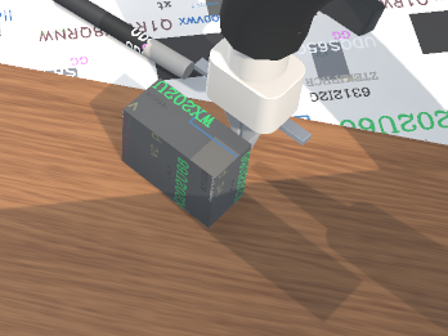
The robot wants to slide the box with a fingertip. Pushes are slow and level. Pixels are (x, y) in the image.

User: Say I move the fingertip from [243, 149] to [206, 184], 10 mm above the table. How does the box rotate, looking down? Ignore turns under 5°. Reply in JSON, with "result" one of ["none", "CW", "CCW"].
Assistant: {"result": "CW"}
